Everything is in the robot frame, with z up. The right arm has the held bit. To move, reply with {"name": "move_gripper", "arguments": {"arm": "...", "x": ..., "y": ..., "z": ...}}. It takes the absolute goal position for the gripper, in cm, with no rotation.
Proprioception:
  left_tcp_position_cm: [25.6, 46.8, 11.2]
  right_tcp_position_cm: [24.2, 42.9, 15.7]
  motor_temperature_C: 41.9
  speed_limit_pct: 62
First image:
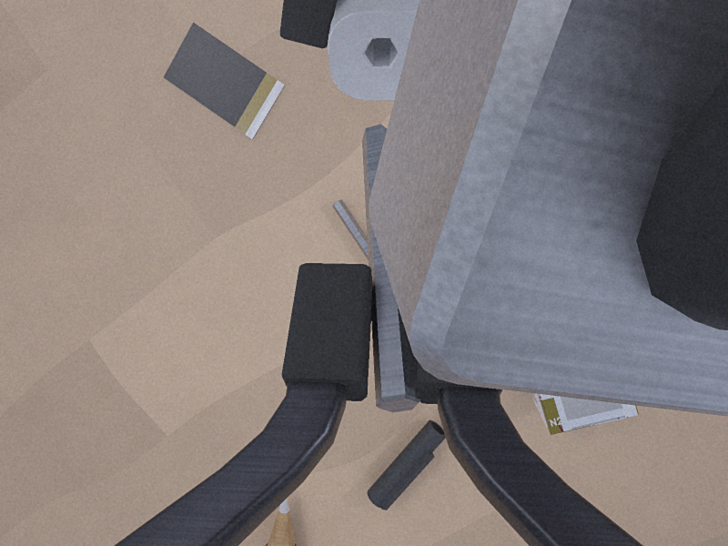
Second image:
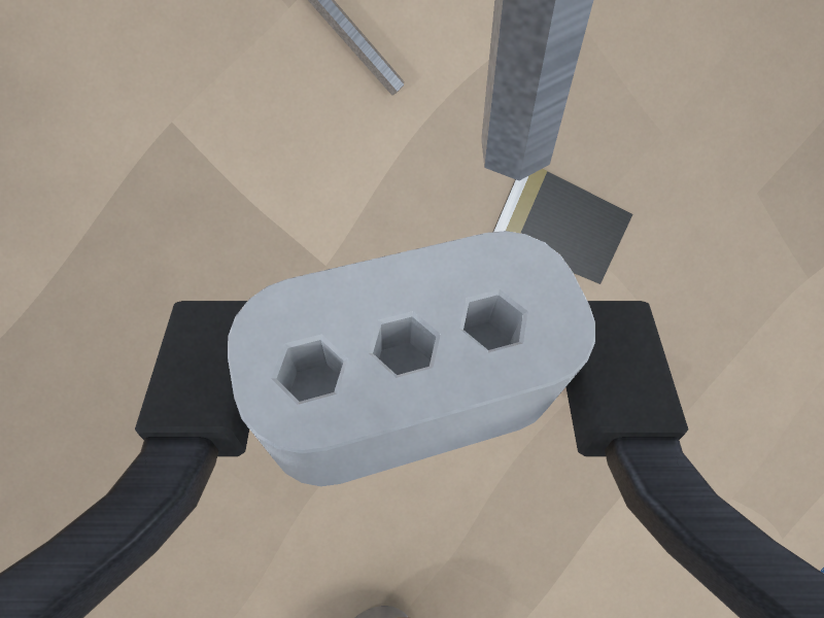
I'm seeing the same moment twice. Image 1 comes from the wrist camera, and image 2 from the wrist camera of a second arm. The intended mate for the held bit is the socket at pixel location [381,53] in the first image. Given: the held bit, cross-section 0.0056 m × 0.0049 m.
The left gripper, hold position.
{"name": "move_gripper", "arguments": {"arm": "left", "x": 25.6, "y": 46.8, "z": 11.2}}
